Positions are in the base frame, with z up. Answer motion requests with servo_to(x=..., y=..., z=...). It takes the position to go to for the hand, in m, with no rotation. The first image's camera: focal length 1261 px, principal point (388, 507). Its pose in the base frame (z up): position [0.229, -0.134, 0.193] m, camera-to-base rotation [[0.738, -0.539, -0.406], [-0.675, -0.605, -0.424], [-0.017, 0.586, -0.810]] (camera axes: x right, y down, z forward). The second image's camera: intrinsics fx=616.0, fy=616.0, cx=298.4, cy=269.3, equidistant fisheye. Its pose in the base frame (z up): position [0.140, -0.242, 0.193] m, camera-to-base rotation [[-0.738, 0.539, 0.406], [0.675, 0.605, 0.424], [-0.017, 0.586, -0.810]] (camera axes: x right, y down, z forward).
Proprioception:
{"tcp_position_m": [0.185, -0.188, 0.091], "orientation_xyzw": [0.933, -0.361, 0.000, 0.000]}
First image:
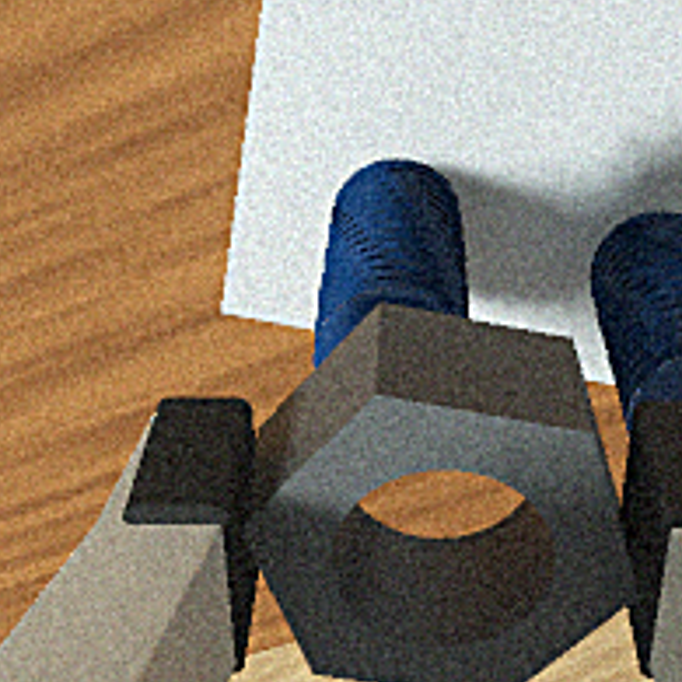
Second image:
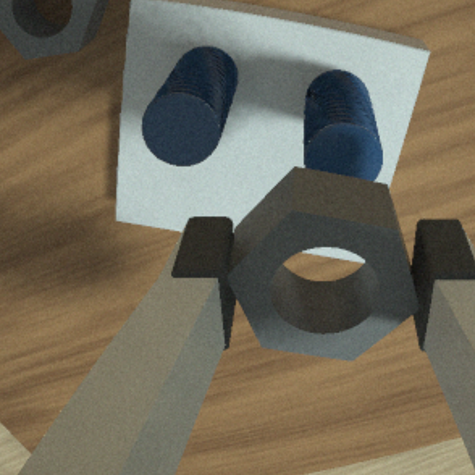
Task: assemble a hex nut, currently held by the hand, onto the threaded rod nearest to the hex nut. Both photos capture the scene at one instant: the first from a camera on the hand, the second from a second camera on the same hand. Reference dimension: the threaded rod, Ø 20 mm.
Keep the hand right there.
servo_to(x=0.185, y=-0.188, z=0.091)
